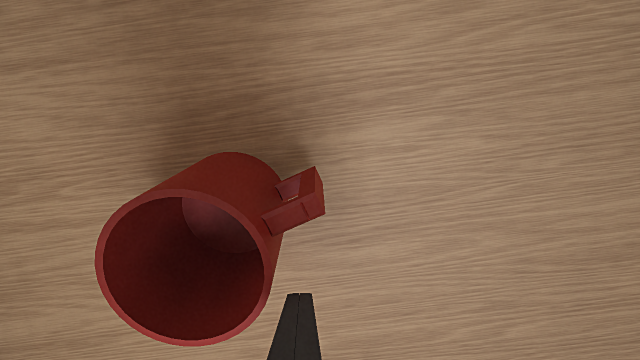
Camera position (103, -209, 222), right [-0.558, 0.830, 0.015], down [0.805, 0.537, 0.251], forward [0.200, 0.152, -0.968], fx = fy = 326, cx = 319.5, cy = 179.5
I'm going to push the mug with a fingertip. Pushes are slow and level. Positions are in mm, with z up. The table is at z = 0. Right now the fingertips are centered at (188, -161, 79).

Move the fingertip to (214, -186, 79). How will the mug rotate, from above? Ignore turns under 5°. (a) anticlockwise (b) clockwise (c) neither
b

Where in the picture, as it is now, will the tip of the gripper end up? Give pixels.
(229, 310)

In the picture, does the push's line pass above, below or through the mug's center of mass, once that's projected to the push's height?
Below it
